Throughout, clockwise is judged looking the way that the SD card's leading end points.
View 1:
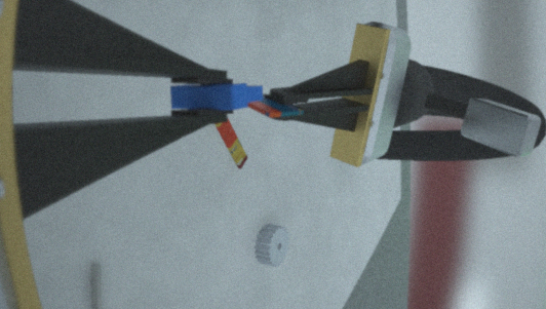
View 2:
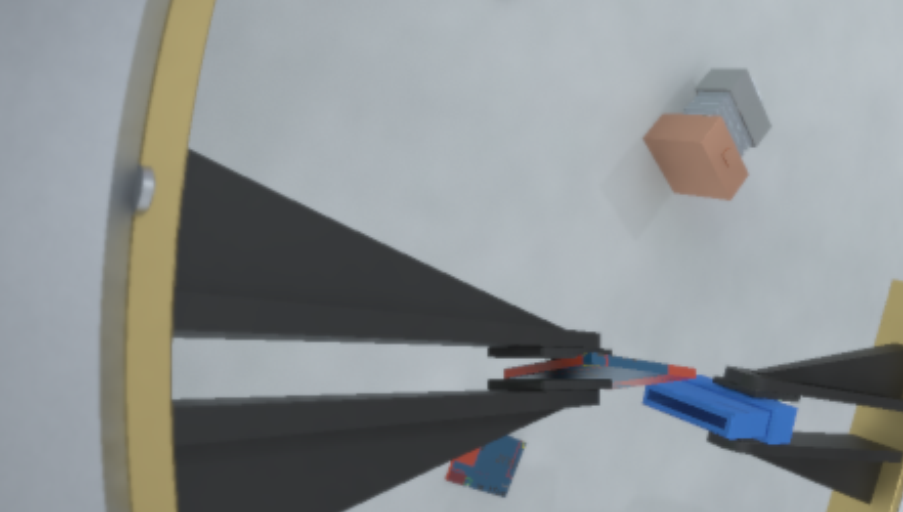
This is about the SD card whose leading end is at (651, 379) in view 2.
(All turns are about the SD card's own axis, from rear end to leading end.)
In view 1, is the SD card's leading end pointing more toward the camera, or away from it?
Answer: Toward
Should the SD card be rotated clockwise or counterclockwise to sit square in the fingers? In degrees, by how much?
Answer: Clockwise, 7°
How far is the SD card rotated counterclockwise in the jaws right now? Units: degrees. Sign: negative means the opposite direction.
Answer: 7
